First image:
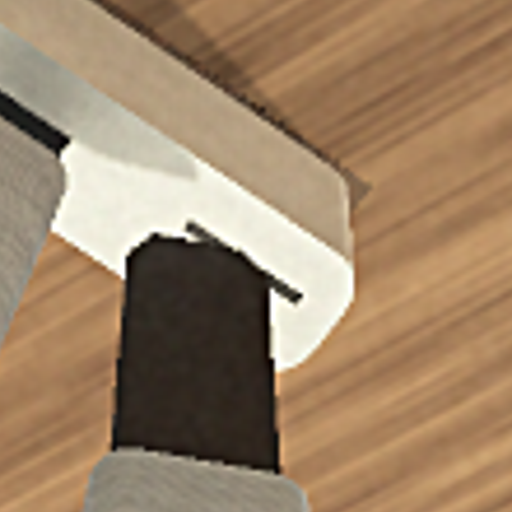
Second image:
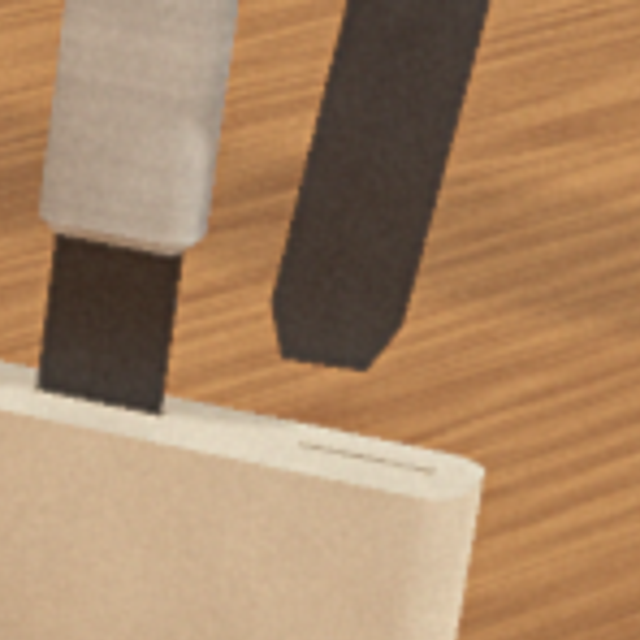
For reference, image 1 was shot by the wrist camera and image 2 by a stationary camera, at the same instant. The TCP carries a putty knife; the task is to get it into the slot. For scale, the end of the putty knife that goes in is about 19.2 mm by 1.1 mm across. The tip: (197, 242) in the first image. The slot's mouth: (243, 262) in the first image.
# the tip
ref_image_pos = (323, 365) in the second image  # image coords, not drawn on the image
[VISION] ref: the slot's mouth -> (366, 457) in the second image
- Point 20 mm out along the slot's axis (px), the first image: (238, 312)
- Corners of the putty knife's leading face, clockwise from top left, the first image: (154, 232), (242, 249), (241, 252), (153, 235)
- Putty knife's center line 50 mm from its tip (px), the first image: (195, 438)
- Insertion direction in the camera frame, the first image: [0.02, -0.32, 0.95]
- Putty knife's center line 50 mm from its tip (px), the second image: (409, 35)
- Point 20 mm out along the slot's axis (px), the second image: (388, 323)
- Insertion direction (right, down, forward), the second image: [-0.07, 0.89, 0.44]
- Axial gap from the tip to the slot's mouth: 11 mm
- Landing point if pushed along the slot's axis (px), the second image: (311, 441)
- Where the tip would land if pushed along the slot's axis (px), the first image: (202, 216)

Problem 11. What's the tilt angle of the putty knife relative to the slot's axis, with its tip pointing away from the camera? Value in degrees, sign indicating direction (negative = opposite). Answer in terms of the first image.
-7

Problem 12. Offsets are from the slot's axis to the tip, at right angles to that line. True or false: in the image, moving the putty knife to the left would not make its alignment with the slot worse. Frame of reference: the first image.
False

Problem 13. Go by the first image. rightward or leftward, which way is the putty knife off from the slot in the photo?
leftward

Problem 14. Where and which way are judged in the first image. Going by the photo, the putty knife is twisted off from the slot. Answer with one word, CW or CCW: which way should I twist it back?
CW

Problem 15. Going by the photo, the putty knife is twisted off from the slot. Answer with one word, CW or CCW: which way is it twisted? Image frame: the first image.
CCW

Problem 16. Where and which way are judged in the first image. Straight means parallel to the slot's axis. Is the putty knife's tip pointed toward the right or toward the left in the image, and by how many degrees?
Toward the left, 4°

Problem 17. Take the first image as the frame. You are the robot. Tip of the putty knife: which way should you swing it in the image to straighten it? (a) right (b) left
a

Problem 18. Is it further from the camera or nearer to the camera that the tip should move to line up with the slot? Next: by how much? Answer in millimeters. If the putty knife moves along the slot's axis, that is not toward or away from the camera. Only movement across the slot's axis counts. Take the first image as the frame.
Further, 6 mm

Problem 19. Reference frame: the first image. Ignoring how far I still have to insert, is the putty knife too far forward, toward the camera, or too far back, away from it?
It's too far forward.

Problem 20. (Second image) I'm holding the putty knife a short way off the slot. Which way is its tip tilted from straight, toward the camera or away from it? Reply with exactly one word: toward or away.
away

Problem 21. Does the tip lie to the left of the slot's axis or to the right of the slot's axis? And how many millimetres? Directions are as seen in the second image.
Left, 8 mm

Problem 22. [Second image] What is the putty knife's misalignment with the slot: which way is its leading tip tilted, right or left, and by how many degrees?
Left, 5 degrees

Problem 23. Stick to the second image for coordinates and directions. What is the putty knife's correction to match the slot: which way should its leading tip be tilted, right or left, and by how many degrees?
Right, 5 degrees
